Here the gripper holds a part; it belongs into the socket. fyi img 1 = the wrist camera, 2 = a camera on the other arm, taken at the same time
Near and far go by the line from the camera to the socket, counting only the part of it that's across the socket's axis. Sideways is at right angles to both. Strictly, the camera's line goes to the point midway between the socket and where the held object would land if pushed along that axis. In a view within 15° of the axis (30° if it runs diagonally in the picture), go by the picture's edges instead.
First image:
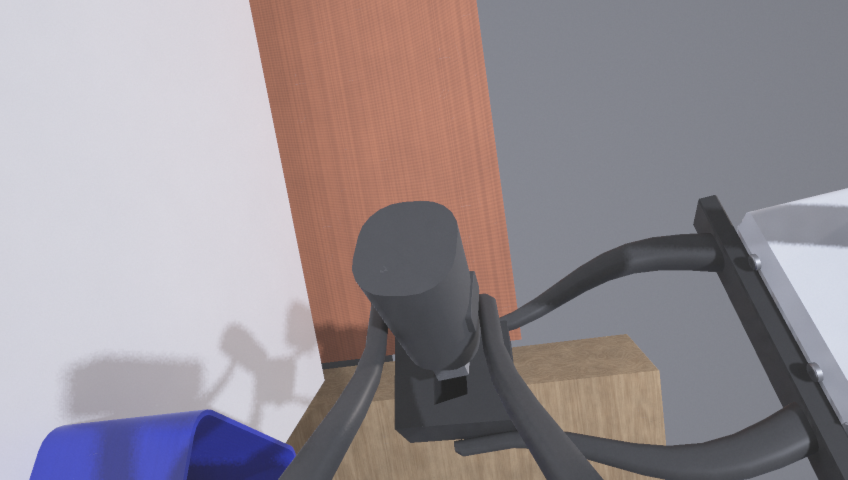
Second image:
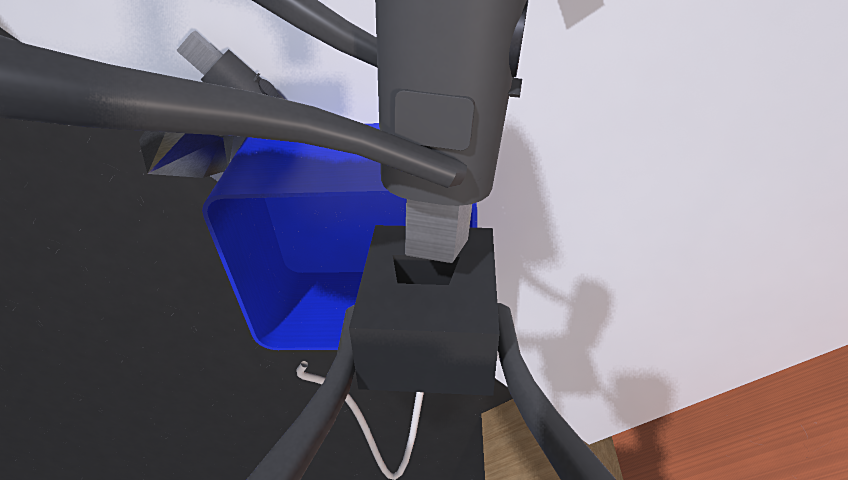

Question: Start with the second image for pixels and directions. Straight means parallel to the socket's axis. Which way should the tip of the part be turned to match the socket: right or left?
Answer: Right
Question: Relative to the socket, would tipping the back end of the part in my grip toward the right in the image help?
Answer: No
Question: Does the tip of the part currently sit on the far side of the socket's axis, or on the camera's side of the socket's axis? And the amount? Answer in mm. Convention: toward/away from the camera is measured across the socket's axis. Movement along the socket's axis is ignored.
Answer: camera's side, 3.6 mm
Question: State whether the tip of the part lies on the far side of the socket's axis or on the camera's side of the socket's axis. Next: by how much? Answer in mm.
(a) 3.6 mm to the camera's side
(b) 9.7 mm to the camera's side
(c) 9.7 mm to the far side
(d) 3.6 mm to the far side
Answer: a
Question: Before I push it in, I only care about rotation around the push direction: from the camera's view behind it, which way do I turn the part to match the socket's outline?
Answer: Counterclockwise
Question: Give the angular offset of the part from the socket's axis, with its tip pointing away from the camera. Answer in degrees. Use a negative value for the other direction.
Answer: -1
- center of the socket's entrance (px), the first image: [449, 376]
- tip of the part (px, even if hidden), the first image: [455, 358]
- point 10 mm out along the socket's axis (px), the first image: [443, 365]
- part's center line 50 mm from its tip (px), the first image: [413, 265]
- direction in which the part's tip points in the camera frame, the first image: [0.23, 0.59, 0.77]
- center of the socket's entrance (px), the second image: [424, 269]
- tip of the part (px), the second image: [432, 248]
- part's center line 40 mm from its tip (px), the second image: [446, 62]
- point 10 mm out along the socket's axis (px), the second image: [423, 235]
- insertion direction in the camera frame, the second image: [0.02, 0.80, 0.60]
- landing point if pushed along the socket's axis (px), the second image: [432, 279]
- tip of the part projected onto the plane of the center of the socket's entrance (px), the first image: [460, 368]
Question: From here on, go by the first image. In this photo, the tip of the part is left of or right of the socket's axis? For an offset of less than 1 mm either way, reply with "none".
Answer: right
